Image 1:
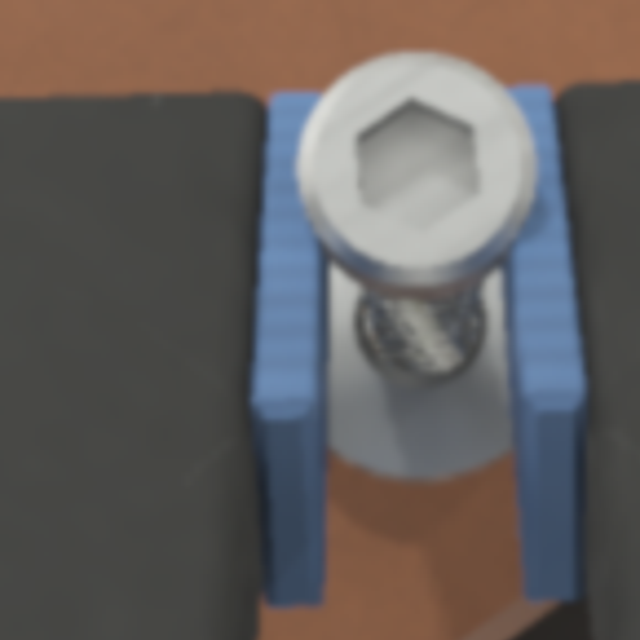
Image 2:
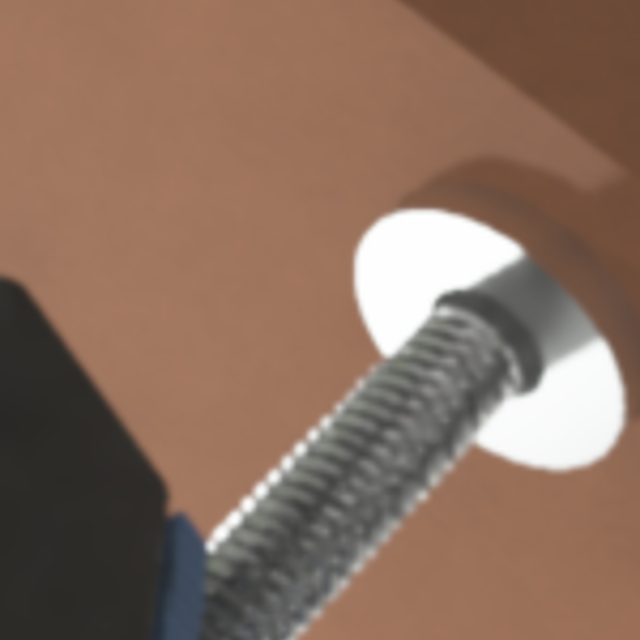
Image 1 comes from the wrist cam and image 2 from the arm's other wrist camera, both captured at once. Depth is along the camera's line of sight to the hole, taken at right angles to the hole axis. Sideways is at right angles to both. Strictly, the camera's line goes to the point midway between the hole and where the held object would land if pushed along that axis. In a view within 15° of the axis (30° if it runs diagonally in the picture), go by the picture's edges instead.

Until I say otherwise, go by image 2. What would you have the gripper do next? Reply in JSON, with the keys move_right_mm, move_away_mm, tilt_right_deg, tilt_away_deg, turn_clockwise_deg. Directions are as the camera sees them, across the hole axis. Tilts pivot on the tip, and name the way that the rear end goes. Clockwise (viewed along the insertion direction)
{"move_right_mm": 0.2, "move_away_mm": 0.1, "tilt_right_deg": 0, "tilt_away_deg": 0, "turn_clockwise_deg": 0}
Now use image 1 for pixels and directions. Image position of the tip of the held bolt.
(424, 317)
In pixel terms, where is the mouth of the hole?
(420, 320)
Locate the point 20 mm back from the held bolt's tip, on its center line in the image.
(420, 238)
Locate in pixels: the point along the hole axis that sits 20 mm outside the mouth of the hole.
(418, 244)
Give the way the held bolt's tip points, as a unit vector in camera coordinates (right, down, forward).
[0.02, 0.34, 0.94]
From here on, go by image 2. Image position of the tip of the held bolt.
(472, 352)
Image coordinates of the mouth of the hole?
(486, 342)
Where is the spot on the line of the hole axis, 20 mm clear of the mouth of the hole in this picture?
(232, 616)
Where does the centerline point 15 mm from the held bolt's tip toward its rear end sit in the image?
(284, 556)
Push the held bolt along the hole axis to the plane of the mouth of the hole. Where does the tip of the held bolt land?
(484, 340)
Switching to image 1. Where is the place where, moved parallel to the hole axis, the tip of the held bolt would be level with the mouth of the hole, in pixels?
(424, 320)
